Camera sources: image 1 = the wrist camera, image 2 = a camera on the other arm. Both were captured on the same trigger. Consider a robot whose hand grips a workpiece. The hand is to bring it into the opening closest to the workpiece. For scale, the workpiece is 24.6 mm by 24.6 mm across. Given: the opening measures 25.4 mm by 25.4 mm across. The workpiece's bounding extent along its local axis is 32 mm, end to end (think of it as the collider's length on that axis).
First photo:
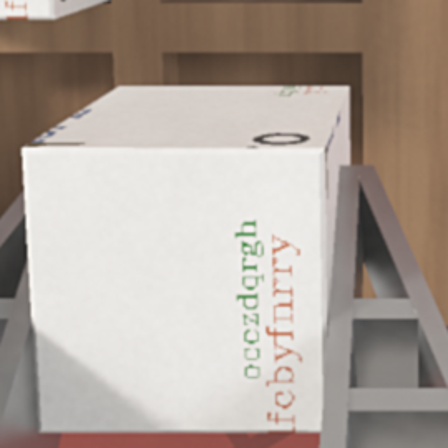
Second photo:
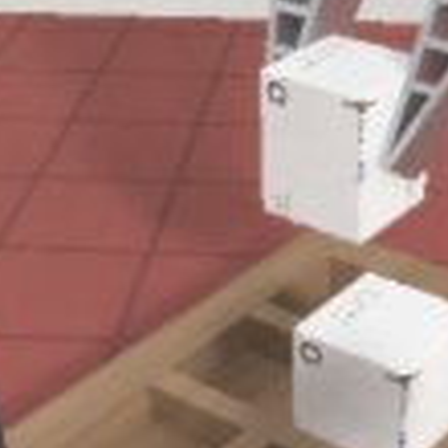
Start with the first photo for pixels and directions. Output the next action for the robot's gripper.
It's lined up and straight, so push it straight in.
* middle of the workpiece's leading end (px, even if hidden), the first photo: [237, 196]
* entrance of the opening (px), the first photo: [264, 150]
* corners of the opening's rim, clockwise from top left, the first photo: [161, 52], [362, 52], [364, 245], [168, 245]
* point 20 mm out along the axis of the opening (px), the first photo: [241, 189]
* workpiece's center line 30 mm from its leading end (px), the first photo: [182, 287]
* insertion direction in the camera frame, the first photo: [0.00, -0.17, 0.99]
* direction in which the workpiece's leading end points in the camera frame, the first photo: [0.01, -0.17, 0.99]
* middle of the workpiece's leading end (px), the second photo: [344, 205]
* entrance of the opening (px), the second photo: [343, 295]
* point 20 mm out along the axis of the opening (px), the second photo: [343, 216]
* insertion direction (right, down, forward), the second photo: [0.00, 0.83, 0.55]
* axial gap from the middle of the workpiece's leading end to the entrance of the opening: 23 mm
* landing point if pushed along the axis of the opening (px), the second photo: [343, 294]
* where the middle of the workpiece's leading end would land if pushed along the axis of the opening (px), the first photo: [264, 151]

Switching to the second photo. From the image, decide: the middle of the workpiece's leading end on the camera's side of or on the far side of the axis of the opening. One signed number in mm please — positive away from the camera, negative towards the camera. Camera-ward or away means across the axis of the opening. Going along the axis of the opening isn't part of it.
0
